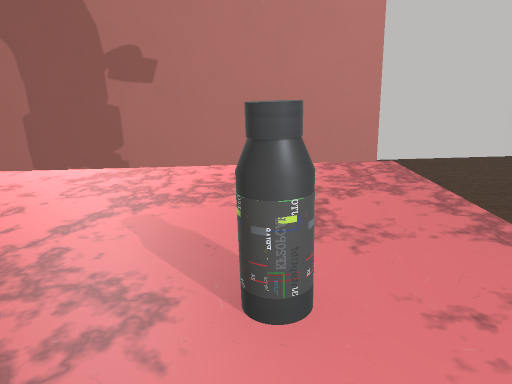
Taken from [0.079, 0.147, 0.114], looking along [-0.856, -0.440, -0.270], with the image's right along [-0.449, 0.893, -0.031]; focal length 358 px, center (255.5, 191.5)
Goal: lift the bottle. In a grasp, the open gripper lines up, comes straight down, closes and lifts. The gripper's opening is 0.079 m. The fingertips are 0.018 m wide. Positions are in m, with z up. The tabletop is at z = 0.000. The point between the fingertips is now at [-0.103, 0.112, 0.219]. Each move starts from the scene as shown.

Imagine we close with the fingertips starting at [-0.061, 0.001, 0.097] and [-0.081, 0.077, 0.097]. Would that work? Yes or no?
No

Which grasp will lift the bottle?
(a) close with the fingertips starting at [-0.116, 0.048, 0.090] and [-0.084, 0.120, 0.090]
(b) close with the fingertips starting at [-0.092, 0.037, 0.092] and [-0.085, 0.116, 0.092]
(b)

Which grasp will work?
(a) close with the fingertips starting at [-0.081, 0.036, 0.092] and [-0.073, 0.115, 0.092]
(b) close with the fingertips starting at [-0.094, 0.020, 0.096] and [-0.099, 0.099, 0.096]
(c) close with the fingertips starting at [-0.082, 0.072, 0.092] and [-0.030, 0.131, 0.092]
(a)

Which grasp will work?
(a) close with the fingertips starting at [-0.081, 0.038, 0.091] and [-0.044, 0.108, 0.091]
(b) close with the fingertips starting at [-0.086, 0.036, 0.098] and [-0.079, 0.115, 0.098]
(b)

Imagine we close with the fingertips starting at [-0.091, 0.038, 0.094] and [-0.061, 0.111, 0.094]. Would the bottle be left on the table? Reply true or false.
false

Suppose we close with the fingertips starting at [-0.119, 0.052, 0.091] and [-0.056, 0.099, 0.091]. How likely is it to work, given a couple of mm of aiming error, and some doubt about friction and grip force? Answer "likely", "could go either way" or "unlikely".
likely
